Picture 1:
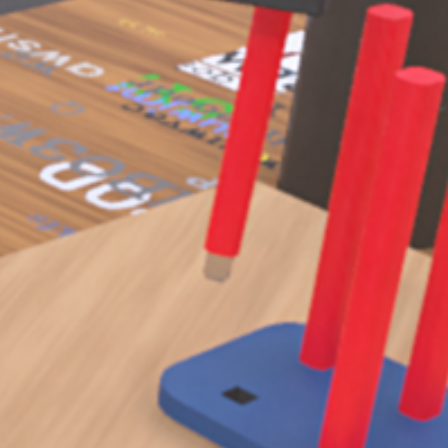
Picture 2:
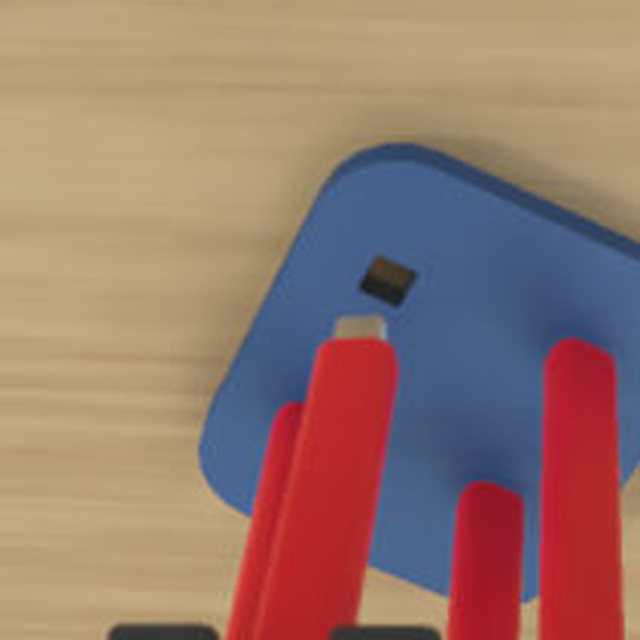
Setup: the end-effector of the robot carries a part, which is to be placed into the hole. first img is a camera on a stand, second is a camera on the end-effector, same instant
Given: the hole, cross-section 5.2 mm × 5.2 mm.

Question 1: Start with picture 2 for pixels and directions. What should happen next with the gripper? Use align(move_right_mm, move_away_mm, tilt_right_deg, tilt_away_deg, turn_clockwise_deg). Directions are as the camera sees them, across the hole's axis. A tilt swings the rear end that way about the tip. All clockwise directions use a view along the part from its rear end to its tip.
align(1.5, 7.5, 1, -3, 32)
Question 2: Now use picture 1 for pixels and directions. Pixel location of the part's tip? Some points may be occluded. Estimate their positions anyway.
(215, 277)
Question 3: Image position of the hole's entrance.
(239, 395)
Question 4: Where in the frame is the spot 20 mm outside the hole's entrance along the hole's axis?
(257, 294)
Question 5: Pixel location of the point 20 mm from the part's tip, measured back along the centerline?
(238, 172)
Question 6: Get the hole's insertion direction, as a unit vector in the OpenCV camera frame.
[-0.09, 0.89, 0.46]
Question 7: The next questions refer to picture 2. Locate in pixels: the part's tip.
(365, 328)
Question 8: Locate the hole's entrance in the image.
(387, 281)
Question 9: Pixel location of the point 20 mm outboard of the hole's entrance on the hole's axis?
(371, 384)
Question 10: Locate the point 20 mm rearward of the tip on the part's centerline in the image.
(339, 457)
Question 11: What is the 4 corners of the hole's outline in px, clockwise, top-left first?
(376, 253), (419, 272), (399, 308), (356, 290)
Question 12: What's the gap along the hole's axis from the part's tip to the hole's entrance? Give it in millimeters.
22 mm
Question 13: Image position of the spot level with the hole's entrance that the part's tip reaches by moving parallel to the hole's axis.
(383, 219)
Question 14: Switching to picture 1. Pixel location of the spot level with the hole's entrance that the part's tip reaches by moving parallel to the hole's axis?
(197, 385)
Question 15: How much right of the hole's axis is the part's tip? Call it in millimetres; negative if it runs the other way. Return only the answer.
-8
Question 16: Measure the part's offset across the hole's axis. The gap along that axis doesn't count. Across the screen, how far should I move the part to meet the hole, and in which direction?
8 mm to the right
